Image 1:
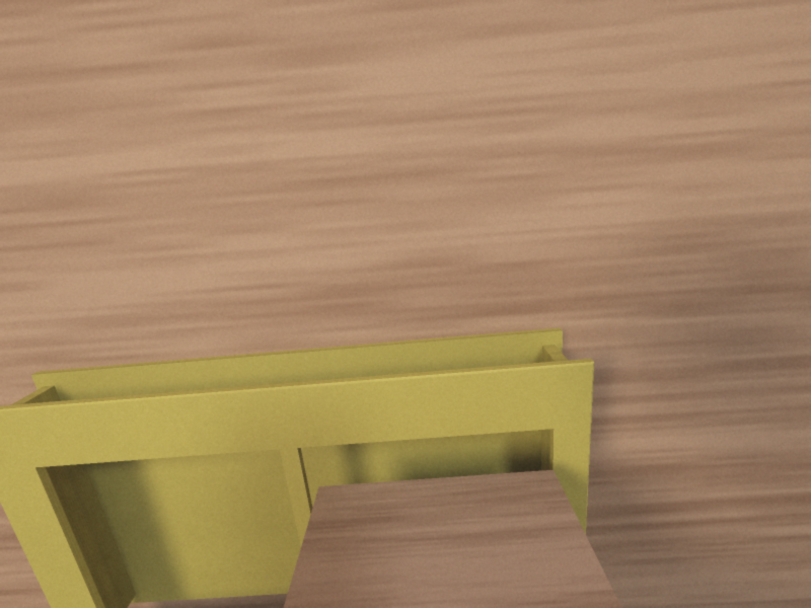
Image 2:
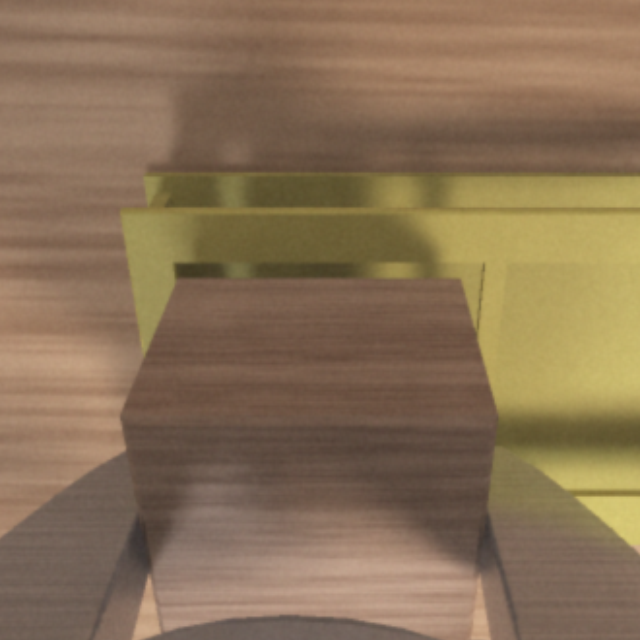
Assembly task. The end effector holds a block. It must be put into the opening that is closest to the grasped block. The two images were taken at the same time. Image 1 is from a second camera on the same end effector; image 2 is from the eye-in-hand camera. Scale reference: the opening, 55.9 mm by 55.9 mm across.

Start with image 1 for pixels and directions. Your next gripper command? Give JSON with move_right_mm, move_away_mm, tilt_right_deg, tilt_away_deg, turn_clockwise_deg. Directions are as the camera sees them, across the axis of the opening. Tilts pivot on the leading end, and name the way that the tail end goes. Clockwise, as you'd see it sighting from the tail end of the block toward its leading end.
{"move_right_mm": -1.6, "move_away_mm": -2.8, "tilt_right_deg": 0, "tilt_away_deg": 0, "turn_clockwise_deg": 0}
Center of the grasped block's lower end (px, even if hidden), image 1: [442, 563]
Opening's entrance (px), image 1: [433, 538]
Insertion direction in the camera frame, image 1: [0.01, -0.30, 0.96]
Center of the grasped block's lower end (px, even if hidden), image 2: [321, 391]
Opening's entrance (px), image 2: [330, 390]
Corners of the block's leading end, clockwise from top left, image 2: [184, 280], [454, 280], [438, 484], [209, 484]
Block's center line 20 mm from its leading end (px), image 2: [318, 459]
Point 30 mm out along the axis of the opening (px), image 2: [327, 496]
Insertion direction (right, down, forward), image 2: [0.00, -0.51, 0.86]
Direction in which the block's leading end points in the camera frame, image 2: [0.00, -0.51, 0.86]
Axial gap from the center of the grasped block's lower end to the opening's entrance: 4.2 mm
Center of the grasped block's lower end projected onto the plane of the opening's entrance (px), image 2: [322, 378]
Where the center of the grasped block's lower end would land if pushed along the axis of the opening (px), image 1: [440, 547]
